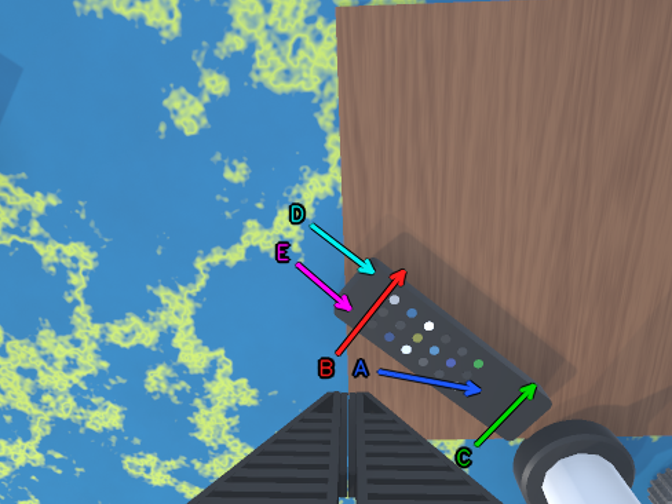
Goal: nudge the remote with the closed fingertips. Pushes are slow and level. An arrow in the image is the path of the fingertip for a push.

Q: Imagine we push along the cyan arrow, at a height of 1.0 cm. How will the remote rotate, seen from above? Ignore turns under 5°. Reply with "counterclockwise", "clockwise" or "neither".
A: neither
